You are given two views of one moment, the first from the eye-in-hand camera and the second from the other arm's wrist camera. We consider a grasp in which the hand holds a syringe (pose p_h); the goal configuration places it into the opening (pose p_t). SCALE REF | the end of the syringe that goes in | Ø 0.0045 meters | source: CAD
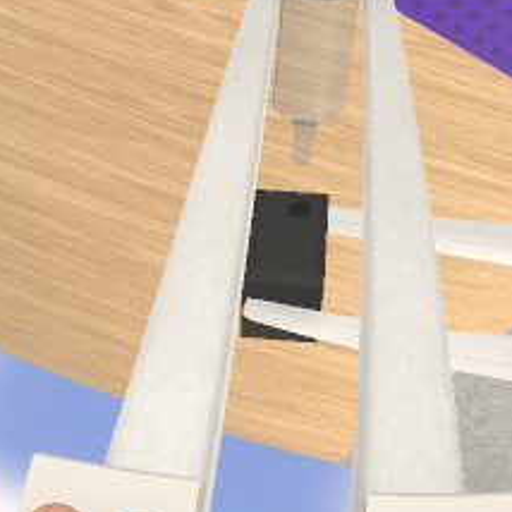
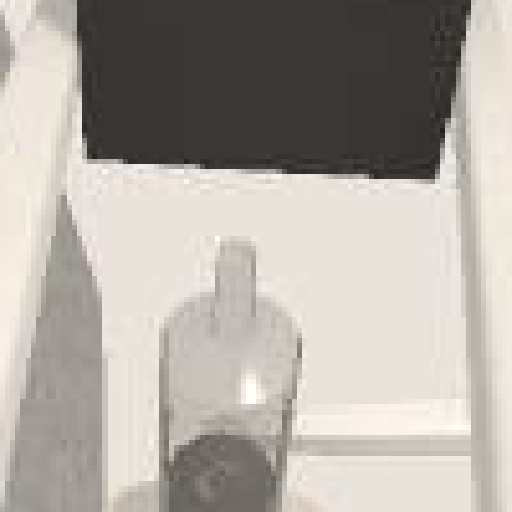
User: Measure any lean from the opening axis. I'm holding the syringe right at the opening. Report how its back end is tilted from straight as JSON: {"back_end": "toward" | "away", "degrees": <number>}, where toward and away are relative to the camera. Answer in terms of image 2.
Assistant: {"back_end": "toward", "degrees": 2}
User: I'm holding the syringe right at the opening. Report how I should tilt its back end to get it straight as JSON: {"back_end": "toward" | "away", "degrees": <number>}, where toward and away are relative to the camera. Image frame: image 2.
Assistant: {"back_end": "away", "degrees": 2}
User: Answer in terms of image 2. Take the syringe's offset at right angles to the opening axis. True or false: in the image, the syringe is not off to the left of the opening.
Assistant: True
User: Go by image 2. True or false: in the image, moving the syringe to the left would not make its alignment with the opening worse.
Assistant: True
